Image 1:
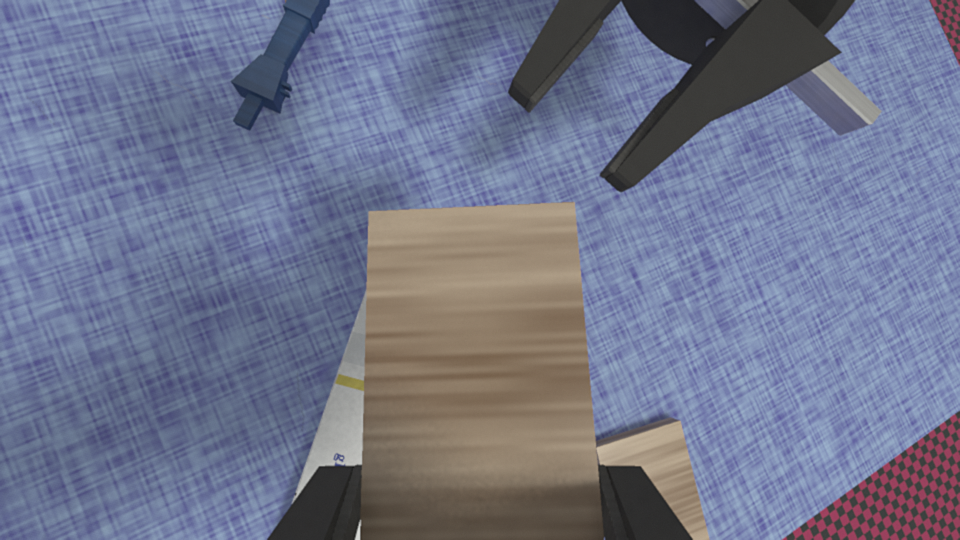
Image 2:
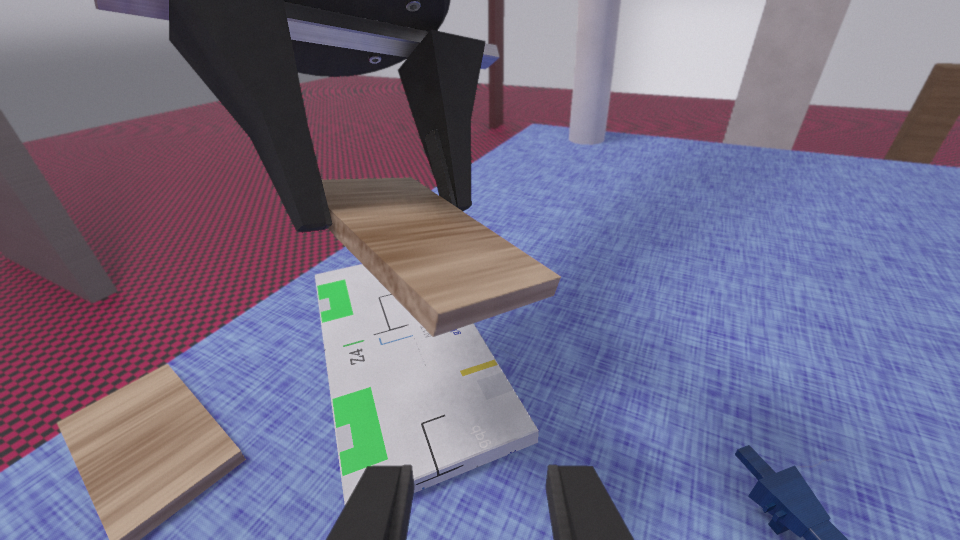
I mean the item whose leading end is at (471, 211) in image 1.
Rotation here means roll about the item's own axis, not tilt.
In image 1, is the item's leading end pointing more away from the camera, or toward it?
away

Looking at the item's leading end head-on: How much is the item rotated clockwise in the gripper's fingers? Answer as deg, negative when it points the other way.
2.3
